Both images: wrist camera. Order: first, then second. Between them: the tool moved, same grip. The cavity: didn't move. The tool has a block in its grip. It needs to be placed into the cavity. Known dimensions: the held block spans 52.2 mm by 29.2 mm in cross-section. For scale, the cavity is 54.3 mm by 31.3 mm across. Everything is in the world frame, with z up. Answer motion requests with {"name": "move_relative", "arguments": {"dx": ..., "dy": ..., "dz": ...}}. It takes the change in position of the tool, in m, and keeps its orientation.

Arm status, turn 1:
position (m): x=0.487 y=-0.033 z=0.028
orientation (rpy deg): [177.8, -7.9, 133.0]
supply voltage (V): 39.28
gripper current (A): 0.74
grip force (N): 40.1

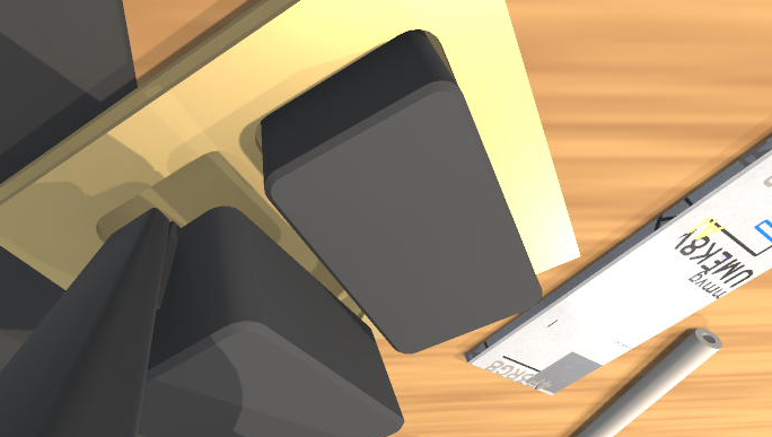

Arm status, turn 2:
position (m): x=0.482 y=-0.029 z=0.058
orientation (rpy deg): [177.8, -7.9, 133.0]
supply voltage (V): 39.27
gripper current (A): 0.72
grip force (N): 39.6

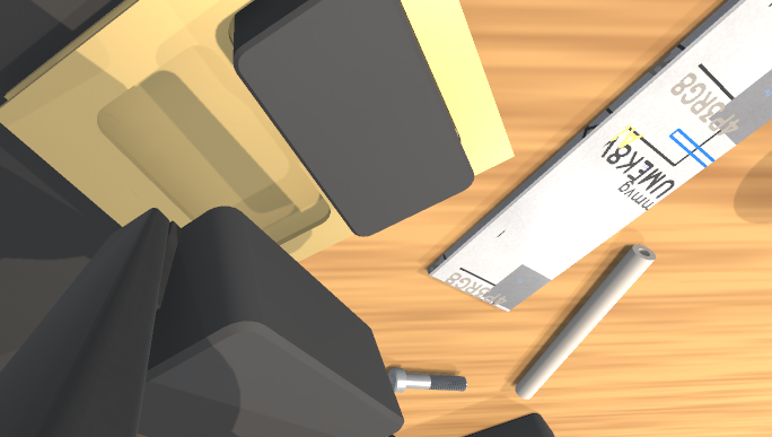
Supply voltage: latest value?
39.27 V
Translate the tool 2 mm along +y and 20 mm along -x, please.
{"name": "move_relative", "arguments": {"dx": -0.020, "dy": 0.002, "dz": 0.000}}
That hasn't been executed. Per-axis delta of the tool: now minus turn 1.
x=-0.005 y=0.004 z=0.030
